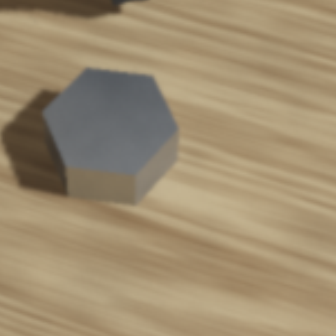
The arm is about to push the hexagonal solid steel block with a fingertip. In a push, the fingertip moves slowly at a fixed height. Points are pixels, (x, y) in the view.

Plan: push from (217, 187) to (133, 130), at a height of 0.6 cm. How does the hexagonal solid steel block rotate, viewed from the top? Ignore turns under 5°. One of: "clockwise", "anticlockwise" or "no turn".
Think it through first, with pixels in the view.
In the view, it goes mostly left.
The center of mass is at (110, 136). Projected to the push's height, it's at (111, 142).
The push's line passes above the center of mass.
Pushing left, above the center of mass, turns it counterclockwise.
Answer: anticlockwise
